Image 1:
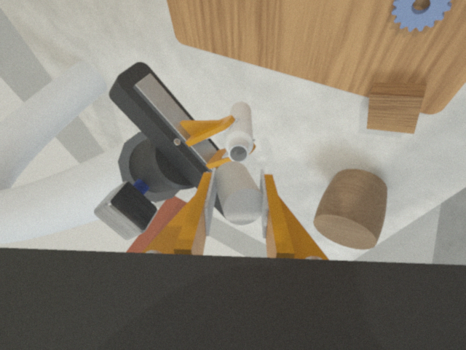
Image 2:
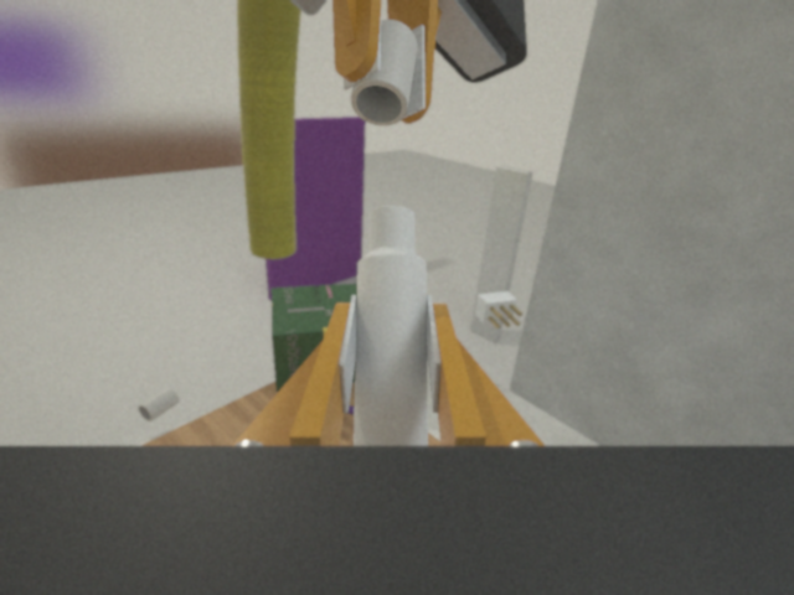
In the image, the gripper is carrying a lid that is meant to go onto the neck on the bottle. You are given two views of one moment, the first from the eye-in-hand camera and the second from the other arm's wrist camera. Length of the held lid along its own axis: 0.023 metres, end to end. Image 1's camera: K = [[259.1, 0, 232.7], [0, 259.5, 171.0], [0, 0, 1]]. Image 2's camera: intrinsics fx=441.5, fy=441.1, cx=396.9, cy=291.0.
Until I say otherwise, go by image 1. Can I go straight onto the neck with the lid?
No. Swing the lid's back end 14.3 degrees to the left and 3.0 degrees away from the viewer, pivoting on its leading end. Move the lid 2.6 mm to the right and 2.7 mm away from the viewer. Then push it straight on.
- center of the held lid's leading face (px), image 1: (231, 177)
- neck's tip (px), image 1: (238, 153)
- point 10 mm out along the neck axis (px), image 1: (238, 162)
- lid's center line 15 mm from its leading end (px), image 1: (239, 195)
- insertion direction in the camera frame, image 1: [0.04, -0.48, 0.88]
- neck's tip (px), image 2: (392, 214)
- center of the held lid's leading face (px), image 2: (378, 104)
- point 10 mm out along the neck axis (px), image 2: (392, 176)
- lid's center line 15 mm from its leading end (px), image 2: (386, 64)
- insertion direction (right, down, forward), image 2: [0.00, 0.98, -0.20]
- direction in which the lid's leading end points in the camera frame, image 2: [-0.13, 0.90, -0.41]
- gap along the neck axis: 30.0 mm
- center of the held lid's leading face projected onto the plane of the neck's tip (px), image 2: (377, 213)
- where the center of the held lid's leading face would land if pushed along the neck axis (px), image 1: (234, 148)
